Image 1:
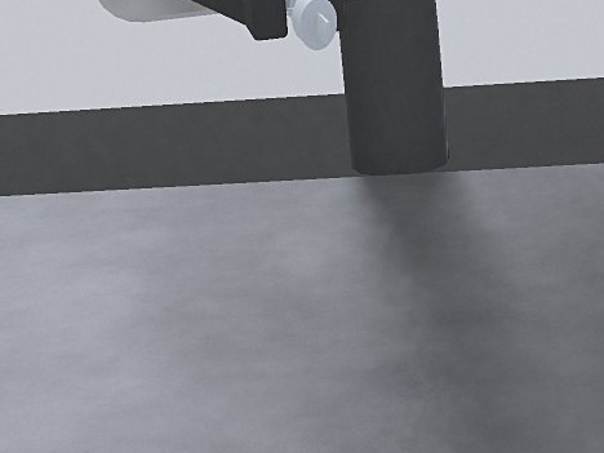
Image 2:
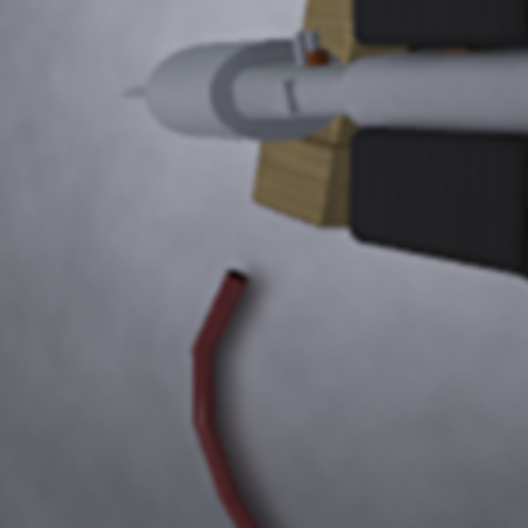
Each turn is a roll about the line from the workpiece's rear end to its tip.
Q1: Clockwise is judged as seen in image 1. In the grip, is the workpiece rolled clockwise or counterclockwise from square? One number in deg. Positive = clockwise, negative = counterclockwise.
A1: 10
